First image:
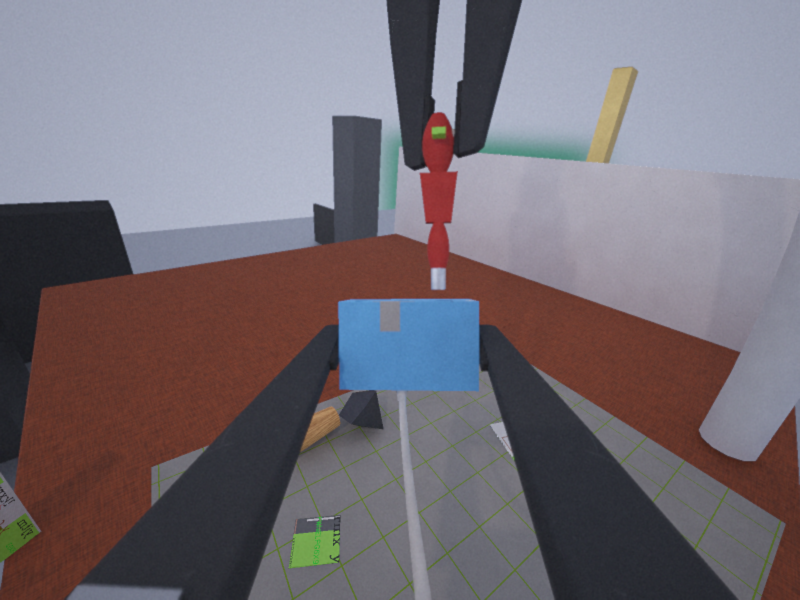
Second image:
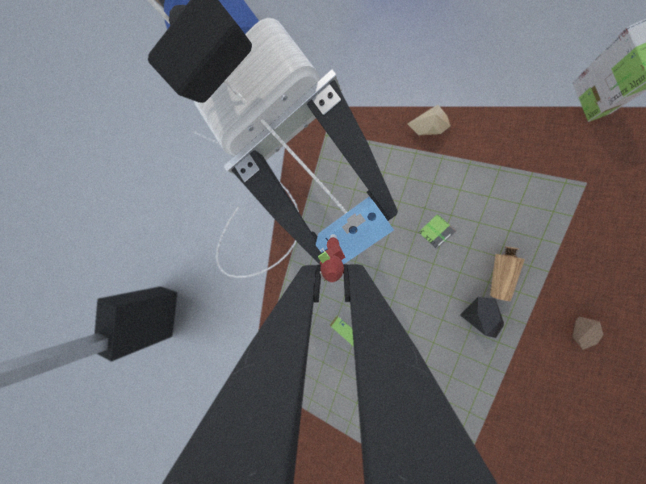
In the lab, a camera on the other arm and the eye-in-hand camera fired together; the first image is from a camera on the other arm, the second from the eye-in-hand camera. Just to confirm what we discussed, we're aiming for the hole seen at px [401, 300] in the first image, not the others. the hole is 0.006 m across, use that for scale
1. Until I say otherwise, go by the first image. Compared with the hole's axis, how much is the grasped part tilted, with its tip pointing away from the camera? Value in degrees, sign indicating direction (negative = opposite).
-0.5

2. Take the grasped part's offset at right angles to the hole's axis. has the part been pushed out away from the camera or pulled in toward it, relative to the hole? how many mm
pulled in toward the camera, 4.6 mm

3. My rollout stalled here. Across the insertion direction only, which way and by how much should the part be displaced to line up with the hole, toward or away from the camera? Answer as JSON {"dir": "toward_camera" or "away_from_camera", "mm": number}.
{"dir": "away_from_camera", "mm": 4.6}

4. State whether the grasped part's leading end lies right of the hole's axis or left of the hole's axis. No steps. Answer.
right
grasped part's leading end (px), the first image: (438, 289)
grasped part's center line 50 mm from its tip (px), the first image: (438, 150)
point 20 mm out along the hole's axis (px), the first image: (401, 248)
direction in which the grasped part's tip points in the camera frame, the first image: [0.00, 1.00, 0.03]
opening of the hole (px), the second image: (353, 230)
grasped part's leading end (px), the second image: (333, 237)
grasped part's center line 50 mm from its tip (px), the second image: (332, 266)
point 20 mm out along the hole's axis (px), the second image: (355, 238)
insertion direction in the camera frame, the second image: [0.05, -0.30, 0.95]
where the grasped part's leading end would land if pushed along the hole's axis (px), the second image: (333, 236)
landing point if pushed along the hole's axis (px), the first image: (438, 301)

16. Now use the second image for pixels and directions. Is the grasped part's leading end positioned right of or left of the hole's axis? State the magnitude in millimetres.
left, 14.1 mm

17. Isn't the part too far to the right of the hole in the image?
No

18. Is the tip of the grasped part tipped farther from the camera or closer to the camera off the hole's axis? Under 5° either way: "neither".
neither
